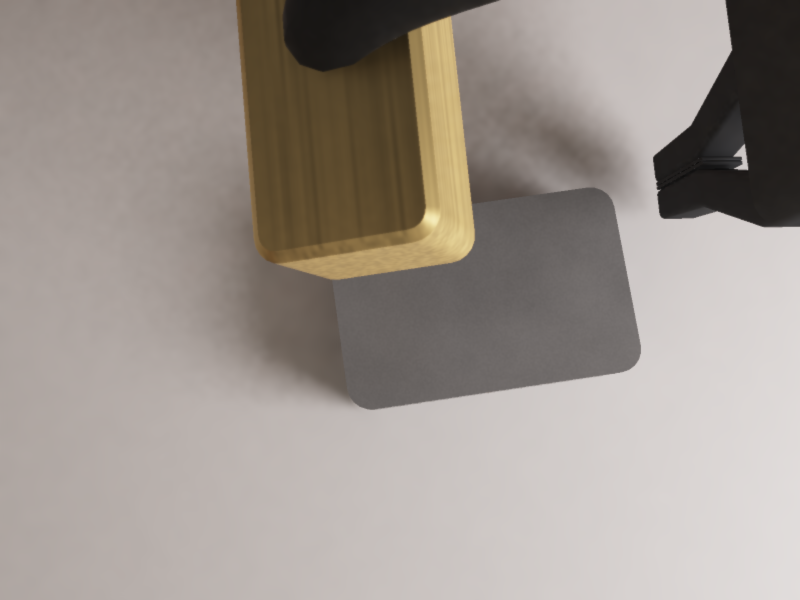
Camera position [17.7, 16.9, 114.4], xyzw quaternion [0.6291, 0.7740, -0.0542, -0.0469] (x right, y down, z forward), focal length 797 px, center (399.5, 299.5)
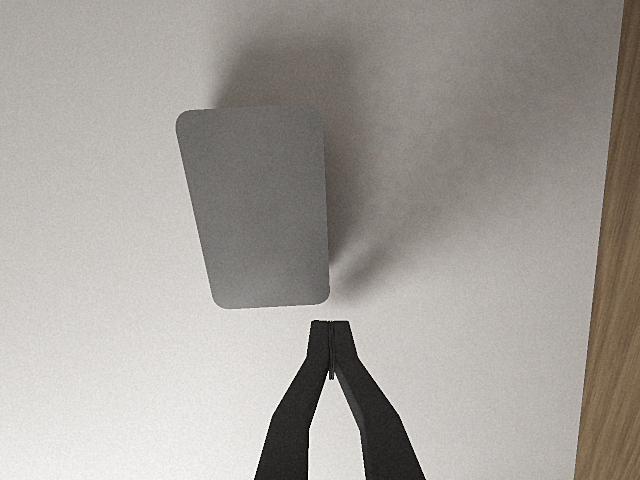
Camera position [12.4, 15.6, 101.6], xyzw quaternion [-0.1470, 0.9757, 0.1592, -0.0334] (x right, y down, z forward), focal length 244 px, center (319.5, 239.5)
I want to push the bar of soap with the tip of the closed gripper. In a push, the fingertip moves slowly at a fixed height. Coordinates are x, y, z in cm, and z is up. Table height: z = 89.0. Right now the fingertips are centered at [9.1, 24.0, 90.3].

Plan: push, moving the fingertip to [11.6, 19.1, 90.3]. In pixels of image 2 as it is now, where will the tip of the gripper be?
[311, 234]

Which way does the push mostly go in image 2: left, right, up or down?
up

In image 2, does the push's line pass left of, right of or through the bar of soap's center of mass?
Right of it

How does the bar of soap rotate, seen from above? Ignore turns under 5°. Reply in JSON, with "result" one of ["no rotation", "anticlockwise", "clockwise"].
{"result": "anticlockwise"}
